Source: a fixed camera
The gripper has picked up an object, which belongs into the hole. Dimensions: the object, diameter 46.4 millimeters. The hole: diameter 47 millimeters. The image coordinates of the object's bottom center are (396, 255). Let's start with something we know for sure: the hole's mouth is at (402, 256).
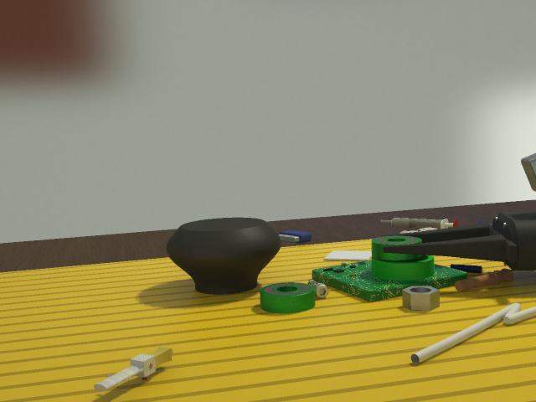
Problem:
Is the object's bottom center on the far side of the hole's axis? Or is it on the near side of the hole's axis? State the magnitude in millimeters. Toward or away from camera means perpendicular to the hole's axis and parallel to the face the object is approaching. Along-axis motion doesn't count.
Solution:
Hard to tell from this view: somewhere between 1.0 mm to the far side and 20.0 mm to the far side. A closer look or another angle would help.
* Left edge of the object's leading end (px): (371, 255)
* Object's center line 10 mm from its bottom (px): (396, 244)
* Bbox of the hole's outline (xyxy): [376, 251, 428, 262]
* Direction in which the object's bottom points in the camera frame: [0.04, 0.99, 0.11]
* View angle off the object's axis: 79 degrees

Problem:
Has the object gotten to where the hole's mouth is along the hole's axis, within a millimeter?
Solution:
Yes
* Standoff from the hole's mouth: 0.8 mm
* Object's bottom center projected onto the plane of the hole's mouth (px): (396, 256)
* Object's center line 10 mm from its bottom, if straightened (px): (396, 244)
